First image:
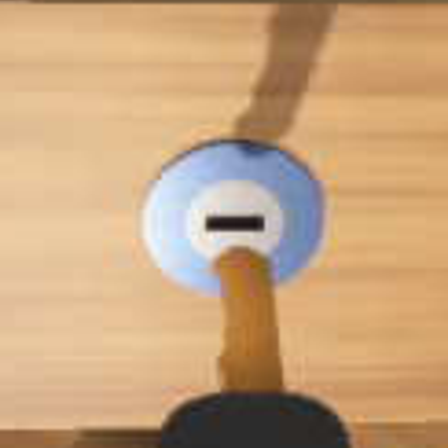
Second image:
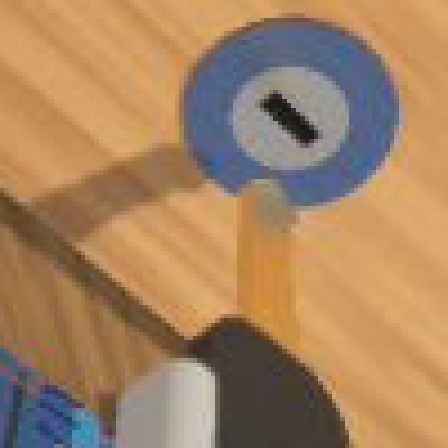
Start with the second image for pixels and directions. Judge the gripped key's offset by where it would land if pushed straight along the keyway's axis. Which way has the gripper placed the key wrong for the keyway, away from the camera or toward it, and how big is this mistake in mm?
Away from the camera, 2 mm.
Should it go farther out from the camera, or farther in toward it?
Farther in toward the camera, 2 mm.
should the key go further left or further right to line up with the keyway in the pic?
further right
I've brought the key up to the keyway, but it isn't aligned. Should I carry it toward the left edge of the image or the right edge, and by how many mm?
The right edge, 2 mm
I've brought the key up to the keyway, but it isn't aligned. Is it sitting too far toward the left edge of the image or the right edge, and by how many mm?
The left edge, 2 mm
